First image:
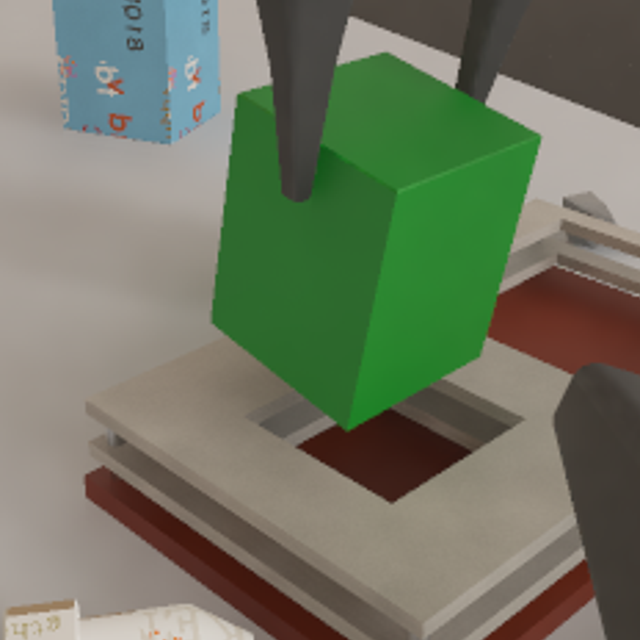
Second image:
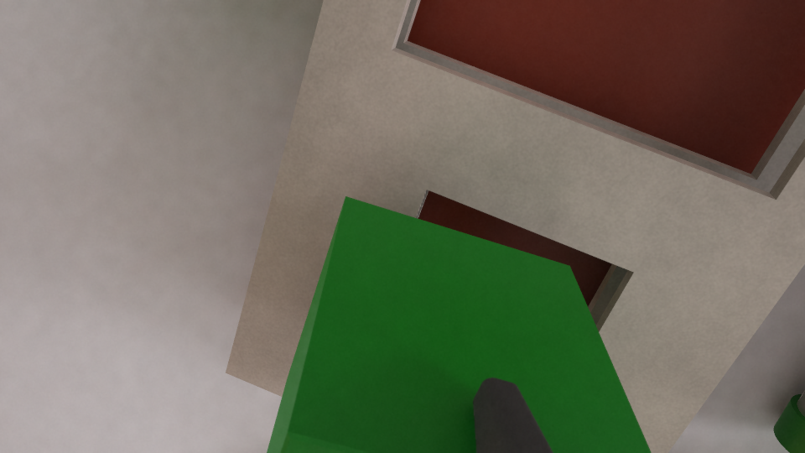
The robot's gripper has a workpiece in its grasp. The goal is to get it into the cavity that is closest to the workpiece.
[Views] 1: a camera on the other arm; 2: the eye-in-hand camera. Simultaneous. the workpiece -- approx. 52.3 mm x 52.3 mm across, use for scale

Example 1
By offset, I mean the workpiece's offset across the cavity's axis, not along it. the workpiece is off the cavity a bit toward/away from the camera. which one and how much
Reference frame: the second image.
toward, 4 mm
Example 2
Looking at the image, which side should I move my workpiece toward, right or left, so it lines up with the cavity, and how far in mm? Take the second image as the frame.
Right, 16 mm
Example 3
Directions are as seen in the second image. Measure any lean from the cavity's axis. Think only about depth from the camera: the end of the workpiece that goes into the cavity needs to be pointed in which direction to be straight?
Away from the camera
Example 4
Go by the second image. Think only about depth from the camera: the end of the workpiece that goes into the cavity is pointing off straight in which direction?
Toward the camera
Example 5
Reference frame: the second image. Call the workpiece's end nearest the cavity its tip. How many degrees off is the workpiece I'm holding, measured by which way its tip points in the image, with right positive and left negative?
-11.2°
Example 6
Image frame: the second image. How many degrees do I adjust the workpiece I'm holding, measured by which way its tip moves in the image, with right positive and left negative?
11.2°
